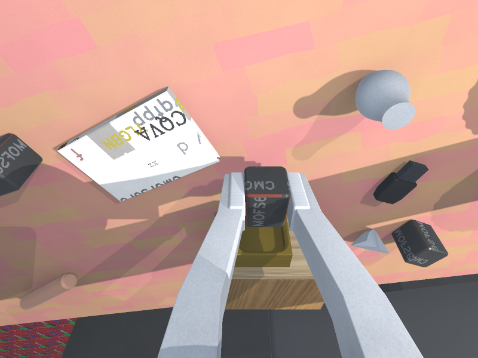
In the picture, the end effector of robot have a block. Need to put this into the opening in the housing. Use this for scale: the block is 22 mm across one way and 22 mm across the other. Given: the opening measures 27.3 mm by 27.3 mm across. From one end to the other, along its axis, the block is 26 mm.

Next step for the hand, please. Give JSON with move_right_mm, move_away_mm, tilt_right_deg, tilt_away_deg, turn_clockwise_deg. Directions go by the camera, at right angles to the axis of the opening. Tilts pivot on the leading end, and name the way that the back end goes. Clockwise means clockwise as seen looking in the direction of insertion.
{"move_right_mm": -0.1, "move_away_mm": -1.1, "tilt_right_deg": 0, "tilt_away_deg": 0, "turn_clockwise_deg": 0}
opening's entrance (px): [261, 230]
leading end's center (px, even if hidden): [263, 212]
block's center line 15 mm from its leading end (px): [265, 194]
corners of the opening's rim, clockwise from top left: [238, 212], [281, 212], [286, 250], [238, 250]
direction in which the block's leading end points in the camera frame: [0.00, 0.71, 0.70]
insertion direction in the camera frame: [0.00, 0.72, 0.69]
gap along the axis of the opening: 16.0 mm
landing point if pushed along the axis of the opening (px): [261, 228]
